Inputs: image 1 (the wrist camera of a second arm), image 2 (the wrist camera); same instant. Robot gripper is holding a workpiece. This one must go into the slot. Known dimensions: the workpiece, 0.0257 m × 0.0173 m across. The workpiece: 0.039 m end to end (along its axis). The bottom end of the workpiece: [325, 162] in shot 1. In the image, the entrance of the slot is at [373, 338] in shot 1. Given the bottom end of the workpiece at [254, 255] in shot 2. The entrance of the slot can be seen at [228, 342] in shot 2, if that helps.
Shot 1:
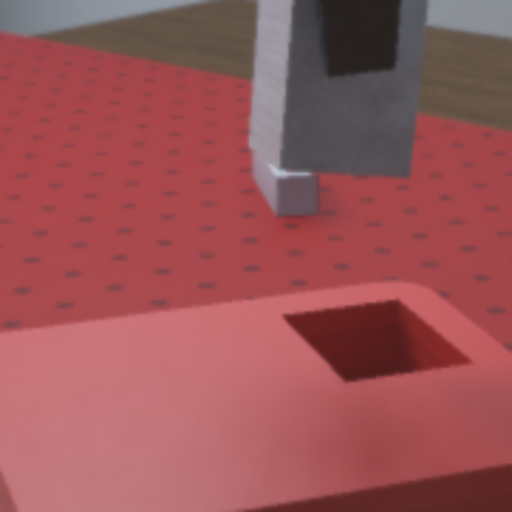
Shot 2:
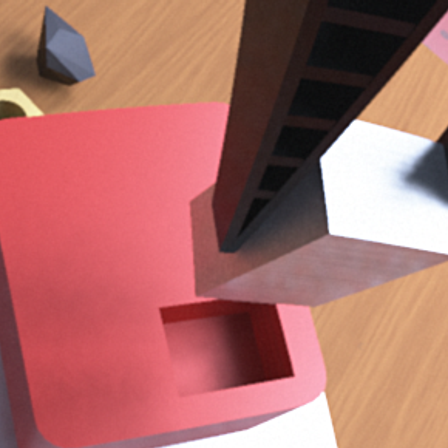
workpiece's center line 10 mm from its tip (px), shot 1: [332, 87]
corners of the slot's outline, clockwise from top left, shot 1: [279, 315], [398, 298], [475, 363], [345, 382]
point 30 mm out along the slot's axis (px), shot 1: [375, 138]
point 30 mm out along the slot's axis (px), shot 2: [288, 296]
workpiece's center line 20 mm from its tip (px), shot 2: [317, 223]
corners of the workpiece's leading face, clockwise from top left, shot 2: [189, 201], [305, 218], [313, 307], [194, 297]
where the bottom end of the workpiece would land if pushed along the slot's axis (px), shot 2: [203, 305]
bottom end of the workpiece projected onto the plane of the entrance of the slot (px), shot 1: [326, 355]
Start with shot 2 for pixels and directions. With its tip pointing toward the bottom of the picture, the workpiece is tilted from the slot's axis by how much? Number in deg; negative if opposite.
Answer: -7
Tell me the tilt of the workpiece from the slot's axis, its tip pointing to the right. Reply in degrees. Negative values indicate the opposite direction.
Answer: -8
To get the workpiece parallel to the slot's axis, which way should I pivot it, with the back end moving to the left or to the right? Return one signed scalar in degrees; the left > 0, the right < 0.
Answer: 8
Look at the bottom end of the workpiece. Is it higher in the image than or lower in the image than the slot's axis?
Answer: higher
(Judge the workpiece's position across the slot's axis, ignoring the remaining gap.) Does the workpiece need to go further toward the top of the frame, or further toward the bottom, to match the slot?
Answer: Further toward the bottom
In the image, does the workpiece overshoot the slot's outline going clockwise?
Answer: Yes.
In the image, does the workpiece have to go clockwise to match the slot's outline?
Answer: No.
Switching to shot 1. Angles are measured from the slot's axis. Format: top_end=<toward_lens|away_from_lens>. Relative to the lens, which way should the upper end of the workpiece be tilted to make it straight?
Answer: top_end=toward_lens
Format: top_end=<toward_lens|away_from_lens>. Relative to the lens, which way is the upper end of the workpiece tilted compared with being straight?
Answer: top_end=away_from_lens
